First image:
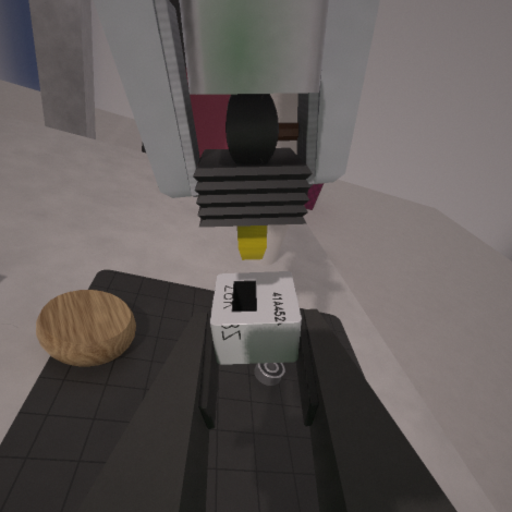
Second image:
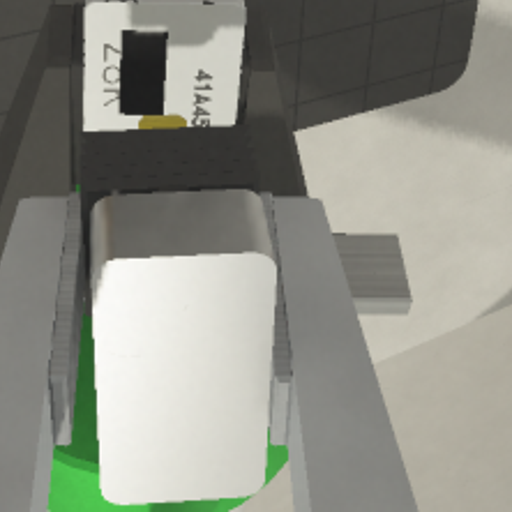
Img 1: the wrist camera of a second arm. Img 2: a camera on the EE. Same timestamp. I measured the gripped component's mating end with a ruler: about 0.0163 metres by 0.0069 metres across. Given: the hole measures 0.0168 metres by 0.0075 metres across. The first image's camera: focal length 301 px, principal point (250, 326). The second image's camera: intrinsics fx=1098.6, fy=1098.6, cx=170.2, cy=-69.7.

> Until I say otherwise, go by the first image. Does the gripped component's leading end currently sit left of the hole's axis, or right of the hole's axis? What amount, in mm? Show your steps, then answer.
Tip at (250, 249), hole at (244, 295)
Gap along the axis ≈ 16.1 mm
Pushed straight in, it lands at (252, 298)
Its miss has a component of 8.0 px right
Scale that way ≈ 3.25 px/mm
Offset = 8.0 / 3.25 = 2.5 mm
Final answer: right, 2.5 mm
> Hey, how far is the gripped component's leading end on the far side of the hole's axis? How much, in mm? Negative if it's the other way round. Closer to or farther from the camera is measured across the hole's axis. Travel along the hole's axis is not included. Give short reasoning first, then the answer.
The first image: tip at (250, 249), hole at (244, 295)
The second image: tip at (160, 147), hole at (142, 73)
Let g be the gap along the axis, d the offset away from the first image's camera, and s the offset to the right in the first image
s ≈ 2.4 mm
In the first image it looks 12.1 mm out along the axis: 0.83 g + 0.56 d - 0.01 s = 12.1
In the second image it looks 11.2 mm out along the axis: 0.59 g - 0.81 d + 0.03 s = 11.2
Solving: g = 16.0 mm, d = -2.1 mm
Final answer: -2.1
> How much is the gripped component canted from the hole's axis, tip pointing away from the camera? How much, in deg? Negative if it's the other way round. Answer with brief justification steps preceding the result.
If it were straight, the gripped component would be seen about 64° from end-on
It's seen about 66° from end-on
Its rear end leans 66 - 64 = 2° away from the camera, so its tip points toward the camera
Final answer: -2
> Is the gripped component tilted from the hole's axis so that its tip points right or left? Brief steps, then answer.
Tip at (250, 249)
30 mm back along its center line: (249, 113)
If it were straight, that would be at (245, 114)
The difference has a component of 4.0 px right
At about 4.84 px/mm, that's 4.0 / 4.84 = 0.8 mm
Its rear end leans asin(0.8 / 30) = 2° that way, so its tip points left
Final answer: left
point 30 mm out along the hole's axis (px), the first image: (238, 193)
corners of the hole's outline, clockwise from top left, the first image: (233, 281), (256, 280), (257, 311), (231, 312)
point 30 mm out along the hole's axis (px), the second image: (146, 201)
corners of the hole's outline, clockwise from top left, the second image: (121, 30), (168, 31), (163, 115), (118, 114)
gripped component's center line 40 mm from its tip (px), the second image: (181, 359)
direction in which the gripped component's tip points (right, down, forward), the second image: [-0.07, -0.45, 0.89]
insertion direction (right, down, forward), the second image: [-0.04, -0.48, 0.88]
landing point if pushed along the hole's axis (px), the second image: (157, 83)
